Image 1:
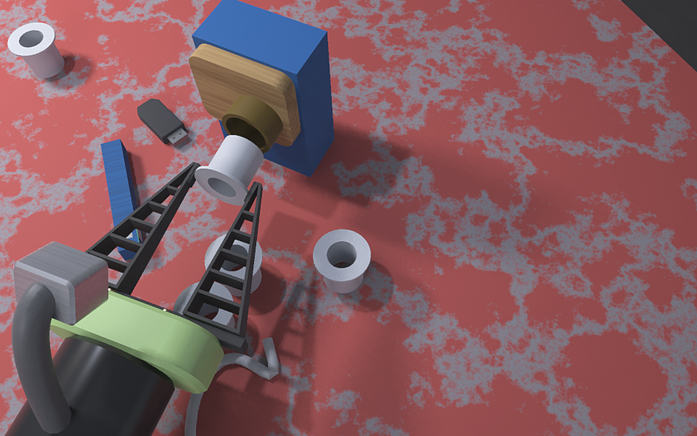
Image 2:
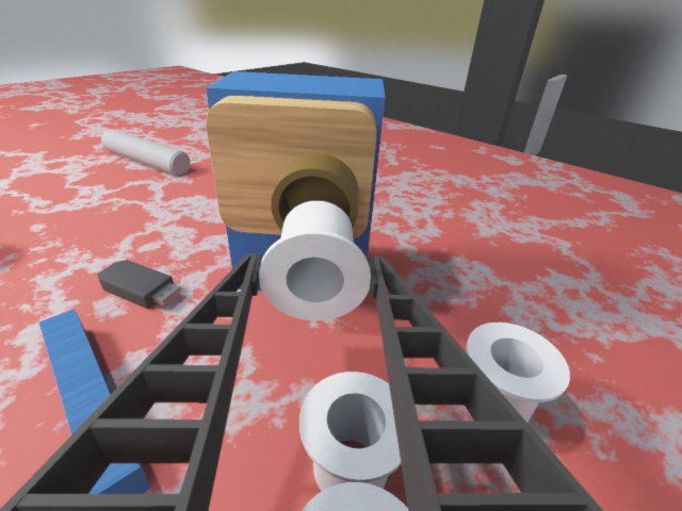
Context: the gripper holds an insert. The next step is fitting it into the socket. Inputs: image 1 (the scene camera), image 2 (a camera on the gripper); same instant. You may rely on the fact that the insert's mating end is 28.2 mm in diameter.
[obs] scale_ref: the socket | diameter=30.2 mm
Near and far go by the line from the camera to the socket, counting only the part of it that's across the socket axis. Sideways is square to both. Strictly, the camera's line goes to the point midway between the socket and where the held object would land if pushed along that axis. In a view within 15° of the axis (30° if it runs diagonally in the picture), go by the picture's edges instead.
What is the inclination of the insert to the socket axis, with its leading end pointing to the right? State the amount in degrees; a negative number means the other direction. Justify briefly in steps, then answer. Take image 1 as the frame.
Leading end at [244, 149]
30 mm back along its center line: [222, 185]
If it were straight, that would be at [219, 184]
The difference has a component of 3.6 px to the right
At about 1.61 px/mm, that's 3.6 / 1.61 = 2.2 mm
Its back end leans asin(2.2 / 30) = 4° that way, so its leading end points to the left
Final answer: -4
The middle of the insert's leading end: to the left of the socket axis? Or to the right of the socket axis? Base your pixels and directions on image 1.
Right
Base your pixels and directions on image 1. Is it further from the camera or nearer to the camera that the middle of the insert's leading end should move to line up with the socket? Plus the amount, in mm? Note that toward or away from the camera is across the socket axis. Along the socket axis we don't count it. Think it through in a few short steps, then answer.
Image 1: leading end at [244, 149], socket at [245, 134]
Image 2: leading end at [317, 231], socket at [314, 209]
Let g be the gap along the axis, d the offset away from image 1's camera, and s the offset to the right in image 1
s ≈ 4.9 mm
In image 1 it looks 8.9 mm out along the axis: 0.89 g + 0.46 d = 8.9
In image 2 it looks 8.2 mm out along the axis: 0.49 g + 0.84 d + 0.25 s = 8.2
Solving: g = 8.2 mm, d = 3.5 mm
Final answer: 3.5 mm nearer
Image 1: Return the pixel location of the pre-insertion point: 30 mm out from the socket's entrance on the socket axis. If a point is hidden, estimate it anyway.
[221, 168]
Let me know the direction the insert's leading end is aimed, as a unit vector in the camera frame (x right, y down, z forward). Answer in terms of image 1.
[0.37, -0.81, 0.45]
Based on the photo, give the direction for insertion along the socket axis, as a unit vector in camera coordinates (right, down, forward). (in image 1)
[0.45, -0.78, 0.44]
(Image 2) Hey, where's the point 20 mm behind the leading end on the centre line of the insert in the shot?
[316, 260]
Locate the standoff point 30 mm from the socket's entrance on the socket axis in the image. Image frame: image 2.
[303, 250]
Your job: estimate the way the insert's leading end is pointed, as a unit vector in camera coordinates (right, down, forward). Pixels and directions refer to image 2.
[0.00, -0.57, 0.82]
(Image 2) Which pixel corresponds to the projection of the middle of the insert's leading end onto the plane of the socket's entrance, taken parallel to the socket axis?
[319, 221]
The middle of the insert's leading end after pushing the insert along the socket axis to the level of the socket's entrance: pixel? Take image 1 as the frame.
[250, 140]
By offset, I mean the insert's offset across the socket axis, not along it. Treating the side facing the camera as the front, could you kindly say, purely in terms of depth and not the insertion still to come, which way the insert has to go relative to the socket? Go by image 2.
Toward the front
